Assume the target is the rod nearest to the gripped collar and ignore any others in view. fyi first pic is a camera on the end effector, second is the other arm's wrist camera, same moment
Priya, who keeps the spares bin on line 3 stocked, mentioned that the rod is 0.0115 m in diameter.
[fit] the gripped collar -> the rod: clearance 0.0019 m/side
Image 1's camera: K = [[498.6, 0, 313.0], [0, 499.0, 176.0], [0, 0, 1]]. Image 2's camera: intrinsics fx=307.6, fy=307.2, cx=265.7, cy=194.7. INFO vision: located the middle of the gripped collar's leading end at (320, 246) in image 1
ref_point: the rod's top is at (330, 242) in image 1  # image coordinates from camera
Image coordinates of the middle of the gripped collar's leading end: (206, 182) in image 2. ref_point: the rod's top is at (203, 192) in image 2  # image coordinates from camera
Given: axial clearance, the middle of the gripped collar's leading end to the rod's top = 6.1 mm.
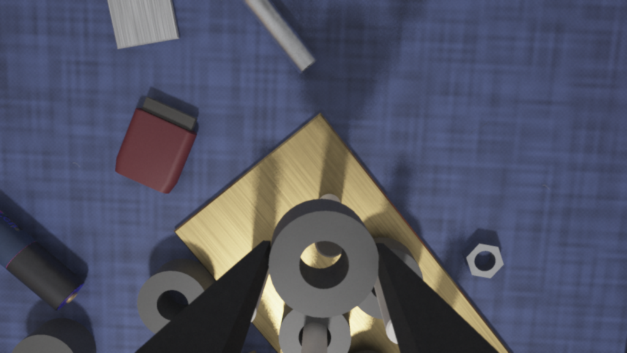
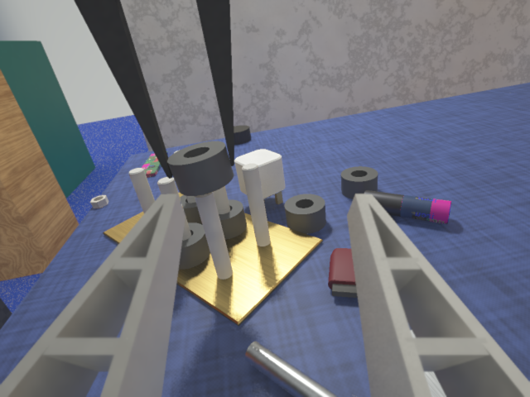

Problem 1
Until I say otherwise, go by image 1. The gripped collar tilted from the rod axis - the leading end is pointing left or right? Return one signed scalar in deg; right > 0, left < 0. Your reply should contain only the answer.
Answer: -4.1

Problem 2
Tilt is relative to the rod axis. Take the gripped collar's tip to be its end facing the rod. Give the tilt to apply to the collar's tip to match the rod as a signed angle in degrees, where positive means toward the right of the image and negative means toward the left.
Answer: +4.1°

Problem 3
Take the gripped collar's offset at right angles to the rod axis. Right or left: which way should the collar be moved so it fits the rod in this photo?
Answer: right

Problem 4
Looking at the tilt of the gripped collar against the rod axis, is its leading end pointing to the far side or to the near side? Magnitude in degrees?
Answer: Near side, 0.3°

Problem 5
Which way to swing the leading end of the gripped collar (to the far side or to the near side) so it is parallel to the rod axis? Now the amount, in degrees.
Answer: Far side, 0.3°
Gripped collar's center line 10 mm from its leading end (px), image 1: (322, 255)
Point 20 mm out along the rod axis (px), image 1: (331, 260)
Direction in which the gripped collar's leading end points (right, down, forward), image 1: [-0.05, -0.15, 0.99]
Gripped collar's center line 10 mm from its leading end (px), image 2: (201, 167)
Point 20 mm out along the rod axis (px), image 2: (195, 161)
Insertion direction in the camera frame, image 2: [0.14, 0.88, 0.46]
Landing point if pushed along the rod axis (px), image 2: (208, 190)
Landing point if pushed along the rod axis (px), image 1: (320, 242)
